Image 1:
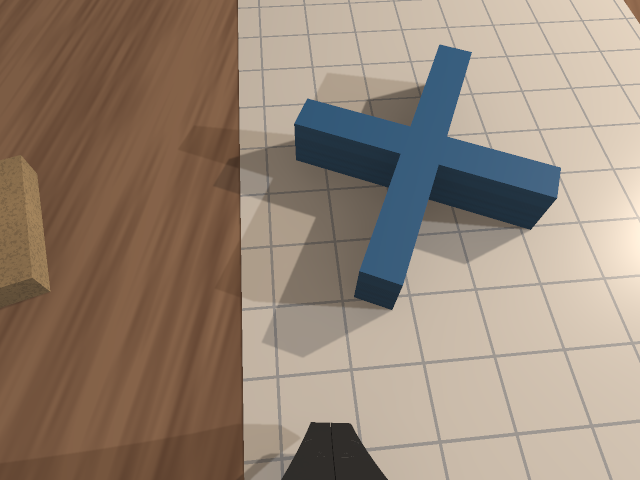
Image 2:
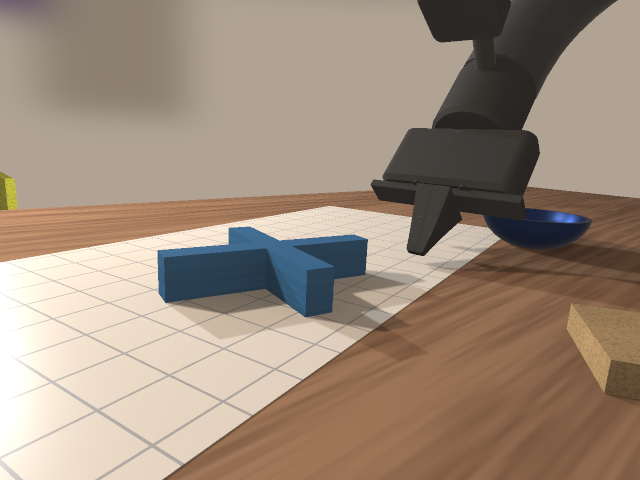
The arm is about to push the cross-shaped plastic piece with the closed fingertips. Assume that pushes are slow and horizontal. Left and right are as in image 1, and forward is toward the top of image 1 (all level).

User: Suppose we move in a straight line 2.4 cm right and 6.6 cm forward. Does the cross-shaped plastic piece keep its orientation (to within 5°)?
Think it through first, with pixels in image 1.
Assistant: The push goes from (330, 428) to (394, 234).
In image 1, it goes mostly up.
The center of mass is at (418, 163). Projected to the push's height, it's at (416, 168).
The push's line passes through the center of mass.
Pushing up, through the center of mass, slides it with almost no turn.
Answer: Yes
